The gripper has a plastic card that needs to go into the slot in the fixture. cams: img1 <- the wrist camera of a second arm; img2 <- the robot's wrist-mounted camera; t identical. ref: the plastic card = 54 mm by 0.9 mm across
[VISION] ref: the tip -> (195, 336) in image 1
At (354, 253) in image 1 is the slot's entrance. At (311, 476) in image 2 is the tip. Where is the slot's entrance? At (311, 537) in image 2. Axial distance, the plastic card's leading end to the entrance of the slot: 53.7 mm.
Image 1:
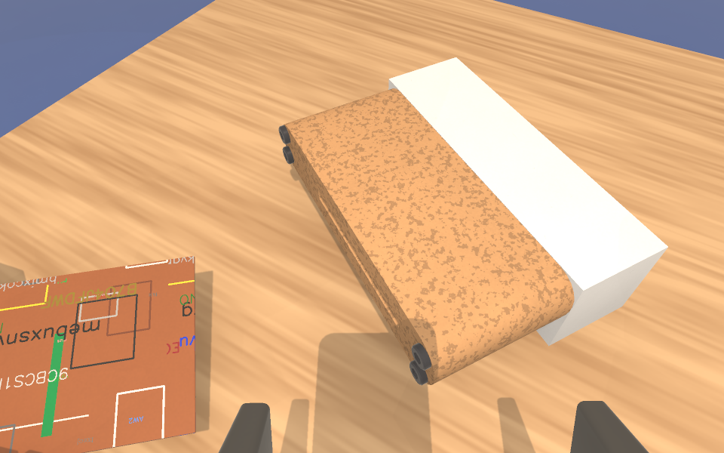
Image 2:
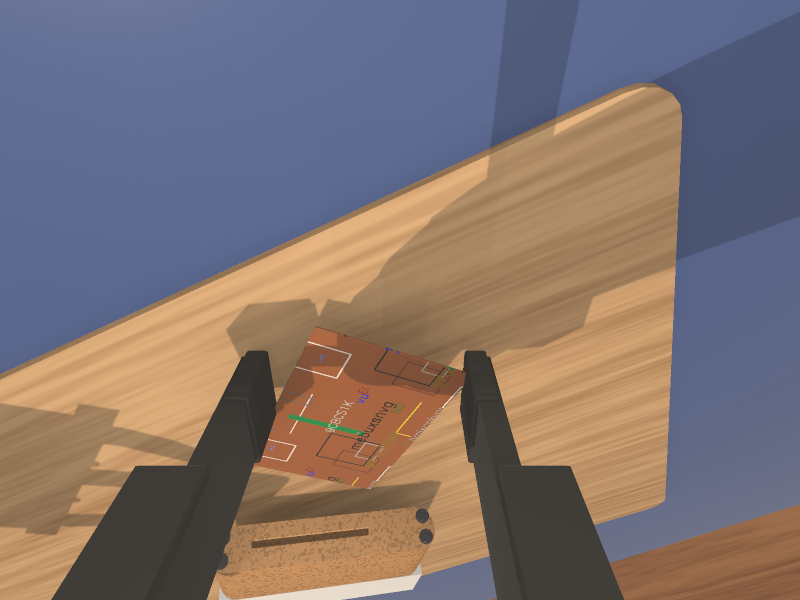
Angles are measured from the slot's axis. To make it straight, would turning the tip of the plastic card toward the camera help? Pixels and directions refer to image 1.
No
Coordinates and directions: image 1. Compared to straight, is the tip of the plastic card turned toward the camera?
Yes
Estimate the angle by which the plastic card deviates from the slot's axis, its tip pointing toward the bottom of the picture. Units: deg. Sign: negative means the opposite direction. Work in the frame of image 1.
+14.3
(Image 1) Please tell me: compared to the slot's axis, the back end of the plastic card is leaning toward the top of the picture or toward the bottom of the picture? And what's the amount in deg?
14.3° up
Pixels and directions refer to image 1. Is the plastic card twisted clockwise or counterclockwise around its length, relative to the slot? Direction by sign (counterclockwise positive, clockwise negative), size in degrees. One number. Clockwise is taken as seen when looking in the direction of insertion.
-9.1
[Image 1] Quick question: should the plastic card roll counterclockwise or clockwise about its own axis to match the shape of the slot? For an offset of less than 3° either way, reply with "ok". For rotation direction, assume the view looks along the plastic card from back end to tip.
Counterclockwise
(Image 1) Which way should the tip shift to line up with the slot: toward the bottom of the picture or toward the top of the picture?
Up
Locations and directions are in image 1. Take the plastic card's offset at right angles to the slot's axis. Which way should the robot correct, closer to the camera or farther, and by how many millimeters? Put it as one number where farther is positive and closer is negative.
-5.0 mm
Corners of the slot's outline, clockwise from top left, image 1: (318, 192), (398, 321), (397, 327), (319, 198)
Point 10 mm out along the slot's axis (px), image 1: (326, 265)
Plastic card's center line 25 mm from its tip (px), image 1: (108, 350)
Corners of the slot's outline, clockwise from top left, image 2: (252, 541), (368, 527), (368, 534), (251, 547)
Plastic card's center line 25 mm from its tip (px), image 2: (331, 447)
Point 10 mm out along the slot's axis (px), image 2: (312, 530)
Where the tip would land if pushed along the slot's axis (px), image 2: (309, 523)
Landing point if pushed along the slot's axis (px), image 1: (356, 267)
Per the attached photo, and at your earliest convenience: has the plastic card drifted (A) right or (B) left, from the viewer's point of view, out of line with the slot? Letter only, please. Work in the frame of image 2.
B
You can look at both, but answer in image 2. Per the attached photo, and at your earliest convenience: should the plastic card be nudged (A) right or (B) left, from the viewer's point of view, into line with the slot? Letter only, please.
A
